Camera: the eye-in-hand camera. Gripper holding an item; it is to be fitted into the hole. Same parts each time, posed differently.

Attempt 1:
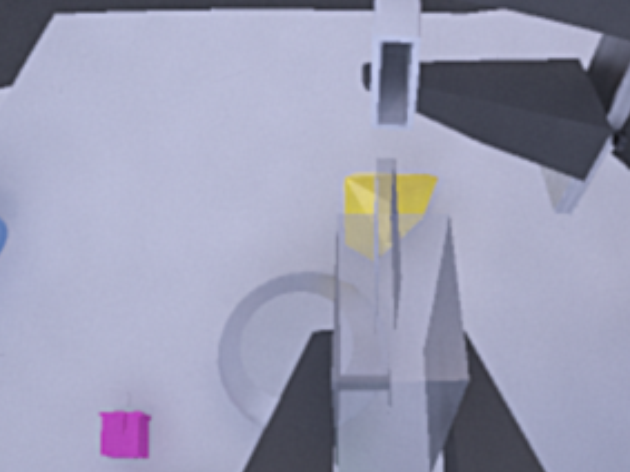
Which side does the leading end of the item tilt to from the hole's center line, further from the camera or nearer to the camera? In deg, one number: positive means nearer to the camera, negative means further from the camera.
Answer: -2

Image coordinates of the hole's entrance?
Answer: (394, 85)

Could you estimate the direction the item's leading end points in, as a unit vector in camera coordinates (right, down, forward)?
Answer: [0.02, -0.66, 0.75]

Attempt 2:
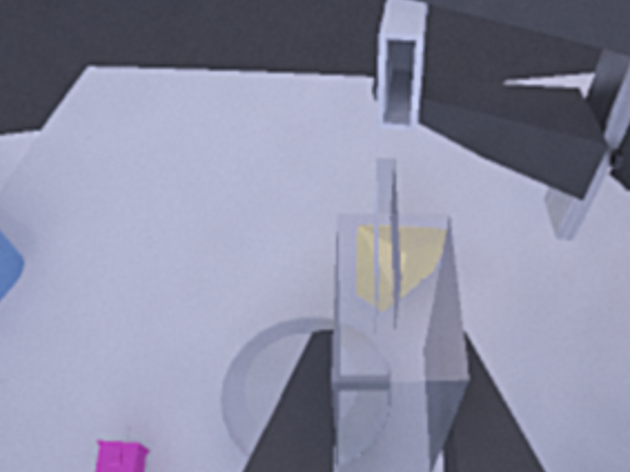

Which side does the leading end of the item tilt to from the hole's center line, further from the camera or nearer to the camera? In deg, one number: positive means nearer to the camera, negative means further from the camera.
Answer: 6

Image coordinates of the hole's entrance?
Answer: (398, 83)

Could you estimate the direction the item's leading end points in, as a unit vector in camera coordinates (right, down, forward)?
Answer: [0.02, -0.66, 0.75]

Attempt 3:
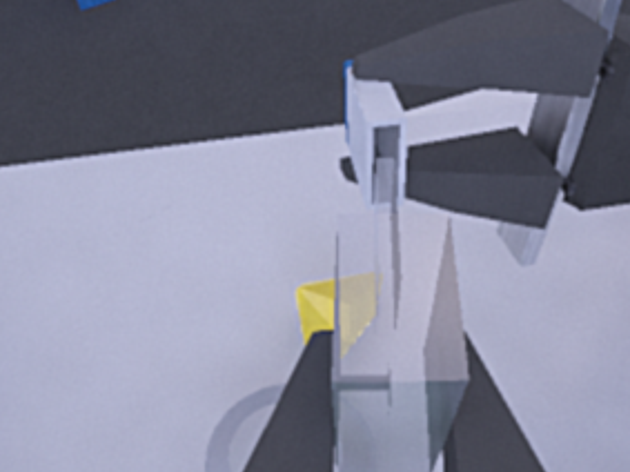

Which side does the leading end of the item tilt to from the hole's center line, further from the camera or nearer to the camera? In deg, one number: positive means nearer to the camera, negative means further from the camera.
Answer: 6

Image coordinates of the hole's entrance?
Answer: (385, 166)

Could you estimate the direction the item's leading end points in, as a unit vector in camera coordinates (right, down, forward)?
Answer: [0.02, -0.66, 0.75]

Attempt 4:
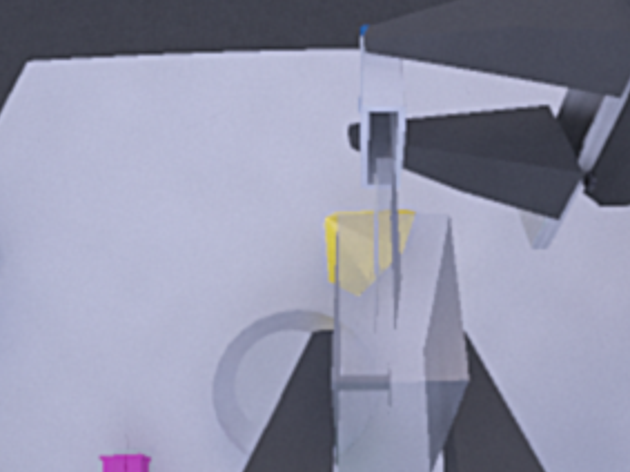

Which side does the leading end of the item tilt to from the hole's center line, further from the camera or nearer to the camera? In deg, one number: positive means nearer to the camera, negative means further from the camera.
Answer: 0

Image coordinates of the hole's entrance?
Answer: (382, 150)

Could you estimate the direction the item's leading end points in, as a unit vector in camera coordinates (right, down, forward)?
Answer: [0.02, -0.66, 0.75]

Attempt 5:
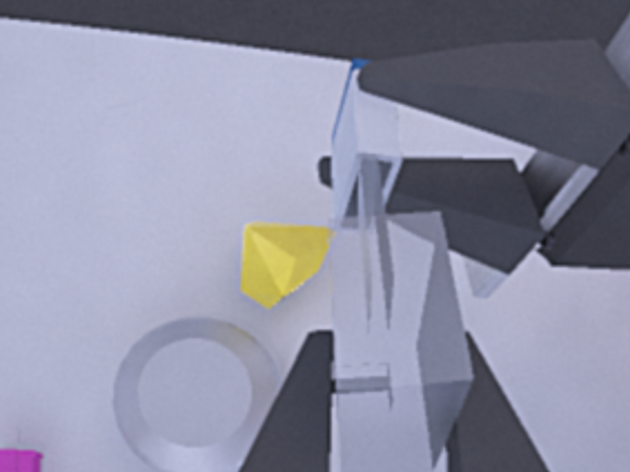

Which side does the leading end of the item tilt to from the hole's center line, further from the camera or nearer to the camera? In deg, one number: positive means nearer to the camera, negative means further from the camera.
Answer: 1

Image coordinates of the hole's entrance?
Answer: (365, 196)

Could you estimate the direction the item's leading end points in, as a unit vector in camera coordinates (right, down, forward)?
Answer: [-0.06, -0.68, 0.73]
